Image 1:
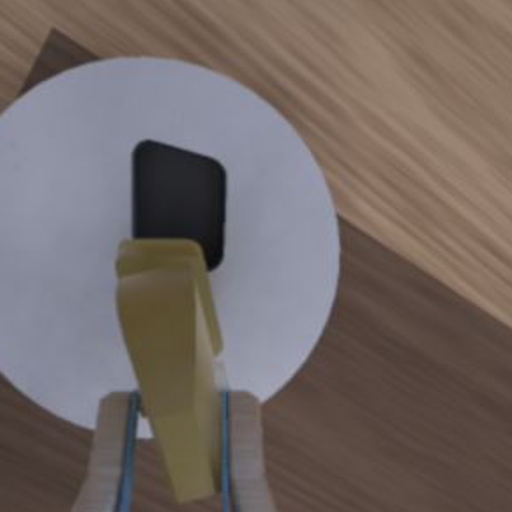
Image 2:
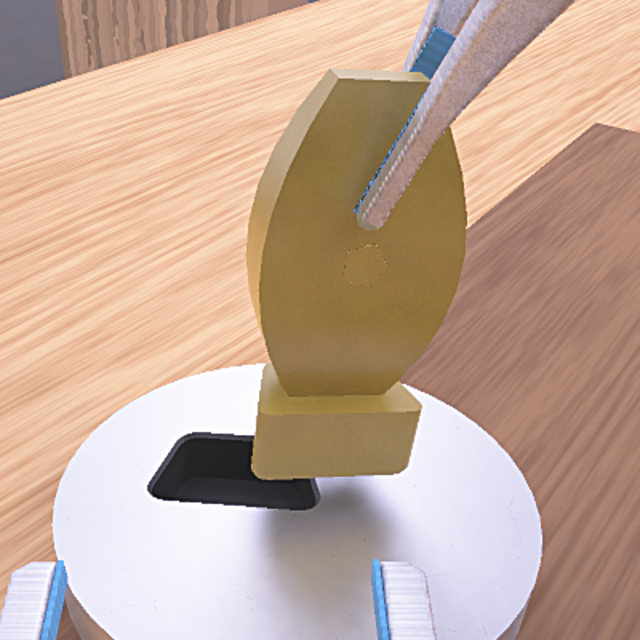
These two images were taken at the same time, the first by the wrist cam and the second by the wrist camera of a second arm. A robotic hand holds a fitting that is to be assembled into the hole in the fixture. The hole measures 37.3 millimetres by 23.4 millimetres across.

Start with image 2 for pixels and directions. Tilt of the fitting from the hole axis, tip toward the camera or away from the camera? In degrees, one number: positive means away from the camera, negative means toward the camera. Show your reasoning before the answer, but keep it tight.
If it were straight, the fitting would be seen about 51° from end-on
It's seen about 55° from end-on
Its back end leans 55 - 51 = 4° away from the camera, so its tip points toward the camera
Final answer: -4
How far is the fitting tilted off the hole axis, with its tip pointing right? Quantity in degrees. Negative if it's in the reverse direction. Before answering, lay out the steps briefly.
Tip at [321, 449]
50 mm back along its center line: [355, 235]
If it were straight, that would be at [340, 241]
The difference has a component of 16.1 px right
At about 5.36 px/mm, that's 16.1 / 5.36 = 3.0 mm
Its back end leans asin(3.0 / 50) = 3° that way, so its tip points left
Final answer: -3
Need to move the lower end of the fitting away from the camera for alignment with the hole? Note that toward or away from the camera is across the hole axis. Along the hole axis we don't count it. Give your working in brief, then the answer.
Tip at [321, 449], hole at [237, 468]
Gap along the axis ≈ 8.6 mm
Pushed straight in, it lands at [319, 478]
Its miss has a component of 6.5 px toward the camera
Scale that way ≈ 2.84 px/mm
Offset = 6.5 / 2.84 = 2.3 mm
Final answer: Yes
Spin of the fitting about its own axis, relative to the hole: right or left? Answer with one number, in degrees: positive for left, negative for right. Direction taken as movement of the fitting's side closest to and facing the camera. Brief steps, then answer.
Across its tip, its midline runs from [250, 452] to [391, 447]
Matched to the hole, that would run from [249, 441] to [394, 458]
So it's rolled about 14° right
Final answer: -14
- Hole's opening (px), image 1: [178, 215]
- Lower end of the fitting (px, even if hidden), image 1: [171, 292]
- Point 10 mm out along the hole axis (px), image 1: [177, 222]
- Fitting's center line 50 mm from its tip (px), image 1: [178, 377]
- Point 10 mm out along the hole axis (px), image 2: [237, 434]
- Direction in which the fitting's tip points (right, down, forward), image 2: [-0.08, 0.78, 0.62]
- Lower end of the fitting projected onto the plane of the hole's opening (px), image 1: [172, 284]
